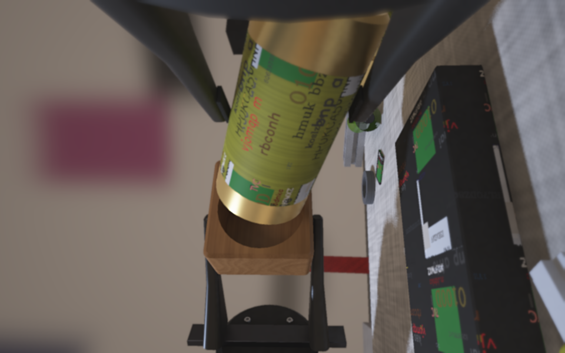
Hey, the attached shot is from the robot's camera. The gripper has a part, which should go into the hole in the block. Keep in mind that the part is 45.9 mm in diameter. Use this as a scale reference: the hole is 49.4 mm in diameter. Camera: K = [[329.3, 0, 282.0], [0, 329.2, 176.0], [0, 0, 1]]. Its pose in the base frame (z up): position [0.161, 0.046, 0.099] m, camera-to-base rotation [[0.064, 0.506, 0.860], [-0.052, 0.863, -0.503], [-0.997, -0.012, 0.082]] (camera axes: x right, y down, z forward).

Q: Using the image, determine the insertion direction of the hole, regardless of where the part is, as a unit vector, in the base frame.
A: [1.00, 0.00, 0.05]

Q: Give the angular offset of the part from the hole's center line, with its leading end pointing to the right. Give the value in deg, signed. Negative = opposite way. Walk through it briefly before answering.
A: Leading end at (260, 192)
50 mm back along its center line: (288, 108)
If it were straight, that would be at (250, 131)
The difference has a component of 42.4 px to the right
At about 2.49 px/mm, that's 42.4 / 2.49 = 17.0 mm
Its back end leans asin(17.0 / 50) = 20° that way, so its leading end points to the left
=> -20

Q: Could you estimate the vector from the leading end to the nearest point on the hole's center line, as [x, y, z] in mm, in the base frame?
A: [-0.1, -1.1, 1.1]

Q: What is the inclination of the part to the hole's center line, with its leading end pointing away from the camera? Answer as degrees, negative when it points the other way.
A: -16

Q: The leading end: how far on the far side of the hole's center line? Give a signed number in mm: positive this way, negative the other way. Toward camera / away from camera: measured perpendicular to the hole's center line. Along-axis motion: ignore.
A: -1.3

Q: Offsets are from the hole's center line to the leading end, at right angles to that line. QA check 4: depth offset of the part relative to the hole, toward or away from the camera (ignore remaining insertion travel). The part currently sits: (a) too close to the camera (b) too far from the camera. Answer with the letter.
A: a

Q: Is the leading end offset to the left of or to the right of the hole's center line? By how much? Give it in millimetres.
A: 0.8 mm right

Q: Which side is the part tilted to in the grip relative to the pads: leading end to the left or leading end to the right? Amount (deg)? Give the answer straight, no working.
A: 17° left

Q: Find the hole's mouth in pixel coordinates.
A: (261, 205)

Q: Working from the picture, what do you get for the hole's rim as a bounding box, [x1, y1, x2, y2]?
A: [217, 169, 304, 247]

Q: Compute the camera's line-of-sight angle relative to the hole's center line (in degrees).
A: 26

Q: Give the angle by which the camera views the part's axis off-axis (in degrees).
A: 47

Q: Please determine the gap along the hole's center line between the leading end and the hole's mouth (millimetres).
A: 18.8

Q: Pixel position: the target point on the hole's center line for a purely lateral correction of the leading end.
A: (258, 190)

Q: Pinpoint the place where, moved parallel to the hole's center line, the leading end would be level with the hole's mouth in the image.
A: (262, 207)
